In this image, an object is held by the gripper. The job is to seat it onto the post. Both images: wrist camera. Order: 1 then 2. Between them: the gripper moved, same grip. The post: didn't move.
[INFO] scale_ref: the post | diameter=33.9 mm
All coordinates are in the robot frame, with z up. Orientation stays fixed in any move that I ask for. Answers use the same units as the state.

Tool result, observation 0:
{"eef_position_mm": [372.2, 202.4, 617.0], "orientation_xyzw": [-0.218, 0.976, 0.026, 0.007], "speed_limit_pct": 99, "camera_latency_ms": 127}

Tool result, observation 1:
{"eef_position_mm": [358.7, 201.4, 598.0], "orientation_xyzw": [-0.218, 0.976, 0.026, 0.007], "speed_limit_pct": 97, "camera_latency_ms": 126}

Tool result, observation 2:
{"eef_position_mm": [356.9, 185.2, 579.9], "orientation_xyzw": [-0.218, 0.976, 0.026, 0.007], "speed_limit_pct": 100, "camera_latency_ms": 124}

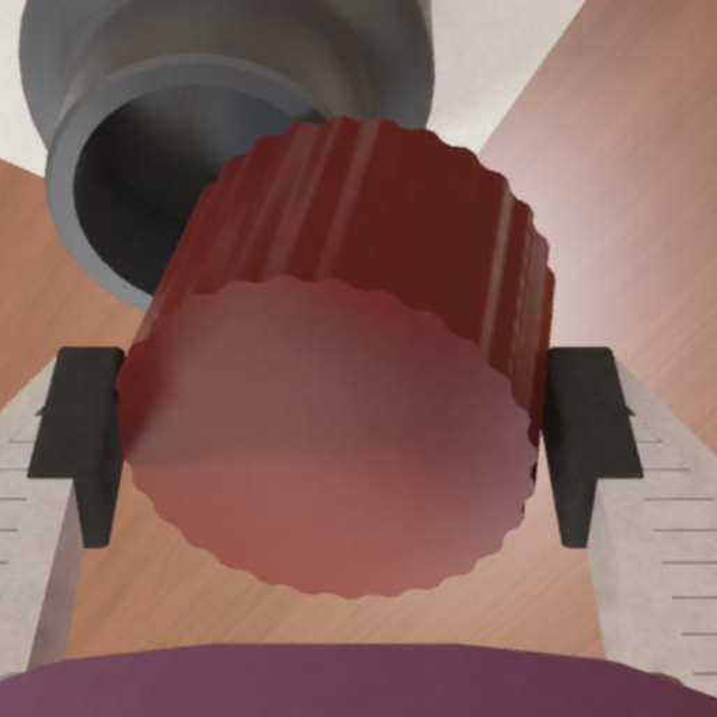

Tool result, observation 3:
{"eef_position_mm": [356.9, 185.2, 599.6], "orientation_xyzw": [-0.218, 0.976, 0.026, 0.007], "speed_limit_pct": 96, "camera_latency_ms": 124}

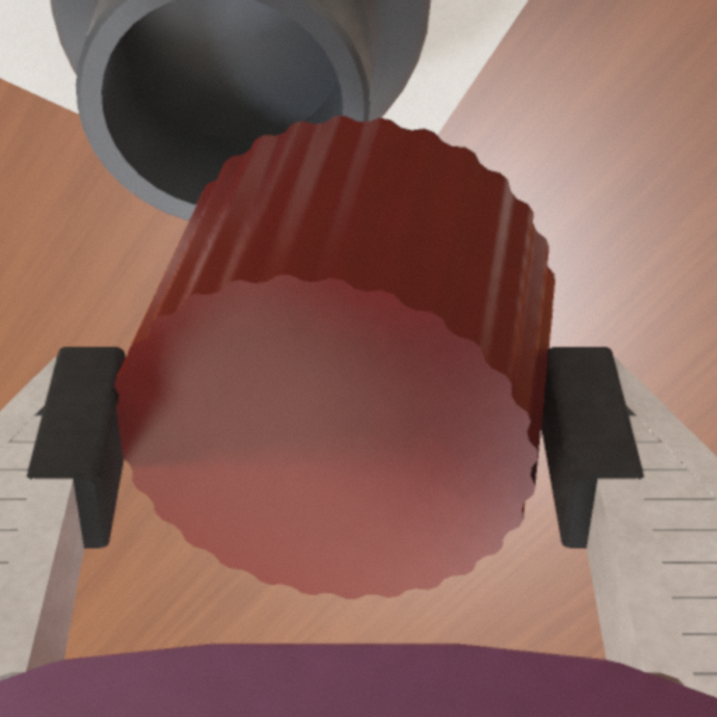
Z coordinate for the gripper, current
599.6 mm
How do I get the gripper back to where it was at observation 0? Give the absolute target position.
[372.2, 202.4, 617.0]
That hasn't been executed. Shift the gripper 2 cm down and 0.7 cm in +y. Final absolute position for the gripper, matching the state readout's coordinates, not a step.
[356.9, 192.2, 579.6]
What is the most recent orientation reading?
[-0.218, 0.976, 0.026, 0.007]
